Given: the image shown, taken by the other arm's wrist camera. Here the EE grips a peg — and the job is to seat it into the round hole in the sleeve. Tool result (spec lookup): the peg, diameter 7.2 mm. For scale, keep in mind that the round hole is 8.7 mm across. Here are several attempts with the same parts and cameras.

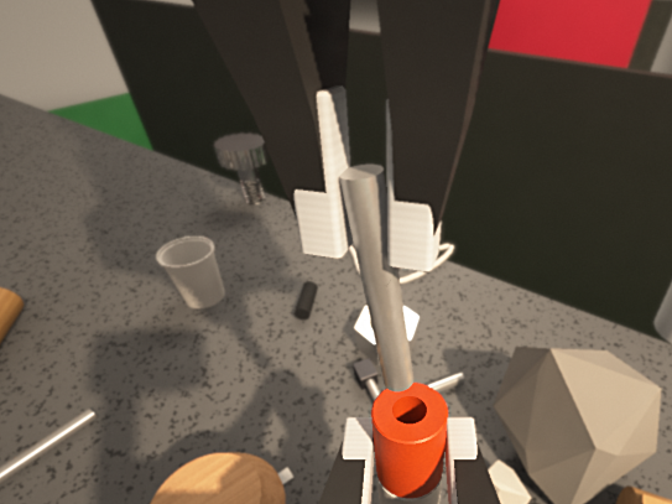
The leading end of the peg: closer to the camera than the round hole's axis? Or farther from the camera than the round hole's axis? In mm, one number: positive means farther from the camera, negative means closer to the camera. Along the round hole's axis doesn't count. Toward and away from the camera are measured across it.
0.9
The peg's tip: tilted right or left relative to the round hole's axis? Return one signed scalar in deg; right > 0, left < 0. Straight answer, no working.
6
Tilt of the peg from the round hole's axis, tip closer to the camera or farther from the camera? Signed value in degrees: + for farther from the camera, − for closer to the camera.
1
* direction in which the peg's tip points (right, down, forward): [0.11, 0.79, 0.60]

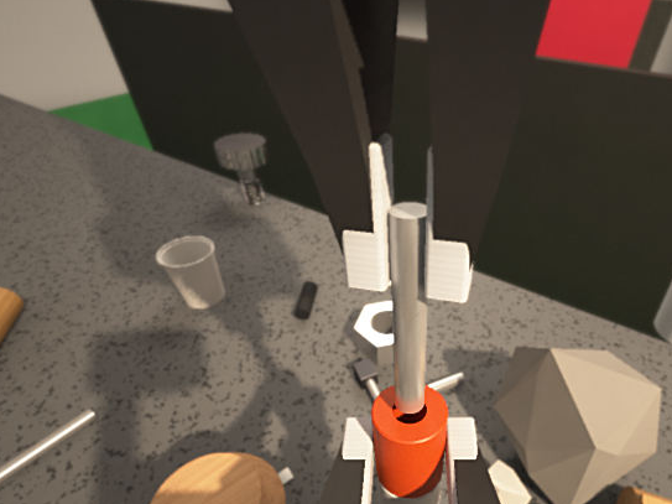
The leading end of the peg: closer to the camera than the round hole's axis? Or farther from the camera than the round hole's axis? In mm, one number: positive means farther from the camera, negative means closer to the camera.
0.0
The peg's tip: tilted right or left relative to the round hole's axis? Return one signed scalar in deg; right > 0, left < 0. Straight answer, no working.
0
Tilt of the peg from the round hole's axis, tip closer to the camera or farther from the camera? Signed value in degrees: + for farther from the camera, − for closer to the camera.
0
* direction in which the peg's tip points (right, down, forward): [0.00, 0.81, 0.59]

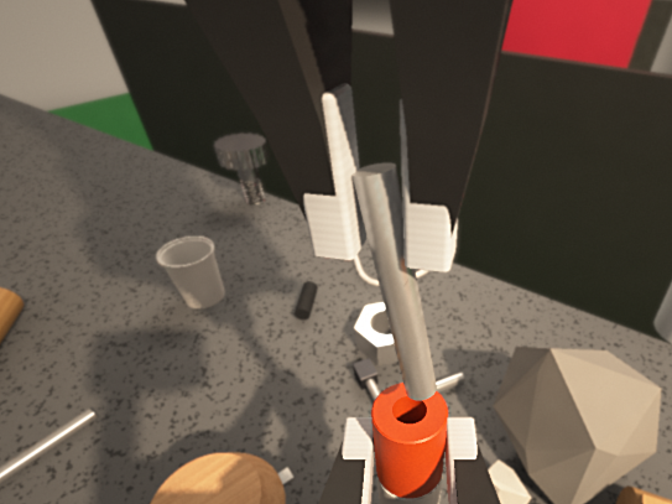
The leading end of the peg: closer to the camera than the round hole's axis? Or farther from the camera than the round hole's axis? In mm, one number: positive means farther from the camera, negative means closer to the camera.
-2.5
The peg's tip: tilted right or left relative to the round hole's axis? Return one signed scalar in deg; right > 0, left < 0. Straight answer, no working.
10
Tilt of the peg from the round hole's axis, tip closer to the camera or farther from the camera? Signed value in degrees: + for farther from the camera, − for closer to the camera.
-3
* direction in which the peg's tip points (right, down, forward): [0.17, 0.82, 0.54]

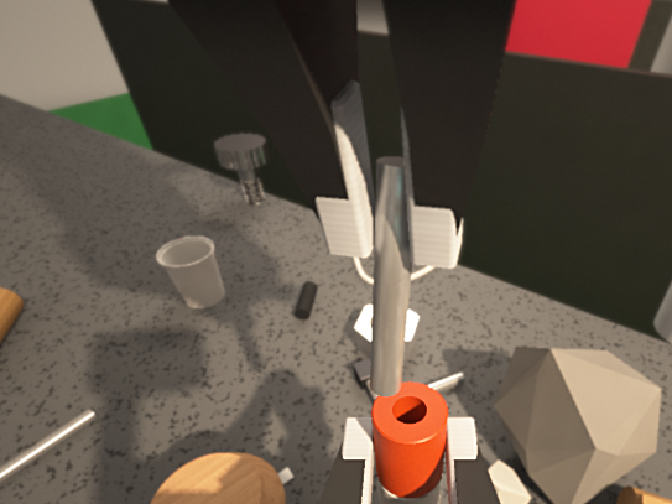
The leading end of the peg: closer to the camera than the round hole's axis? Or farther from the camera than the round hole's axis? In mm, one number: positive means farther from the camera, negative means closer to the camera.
-1.6
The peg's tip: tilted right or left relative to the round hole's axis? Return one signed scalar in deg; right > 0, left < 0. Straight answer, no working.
-5
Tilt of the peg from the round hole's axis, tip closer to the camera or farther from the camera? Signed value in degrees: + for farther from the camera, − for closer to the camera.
-3
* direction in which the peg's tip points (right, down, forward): [-0.08, 0.84, 0.54]

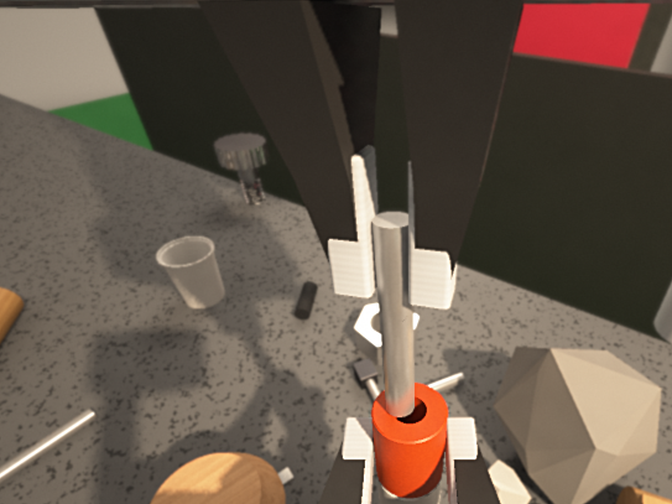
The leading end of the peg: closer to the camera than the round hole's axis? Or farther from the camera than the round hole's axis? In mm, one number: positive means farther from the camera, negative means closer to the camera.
0.7
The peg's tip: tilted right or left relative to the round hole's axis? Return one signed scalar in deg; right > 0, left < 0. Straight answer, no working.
1
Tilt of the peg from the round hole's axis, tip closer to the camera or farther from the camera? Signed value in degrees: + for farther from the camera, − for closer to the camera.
0
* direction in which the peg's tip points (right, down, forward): [0.01, 0.81, 0.59]

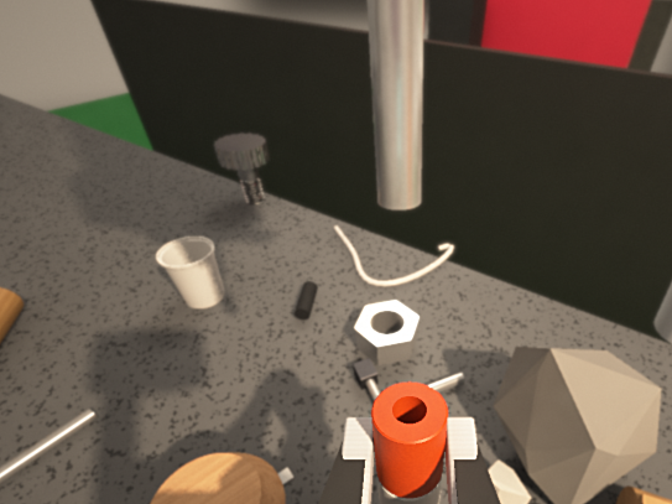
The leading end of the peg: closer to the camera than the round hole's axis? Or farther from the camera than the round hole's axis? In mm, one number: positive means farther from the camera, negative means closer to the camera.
-0.8
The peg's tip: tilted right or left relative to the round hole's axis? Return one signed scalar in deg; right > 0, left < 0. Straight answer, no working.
0
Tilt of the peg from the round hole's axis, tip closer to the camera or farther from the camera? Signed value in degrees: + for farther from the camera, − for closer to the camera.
0
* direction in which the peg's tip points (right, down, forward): [0.00, 0.81, 0.59]
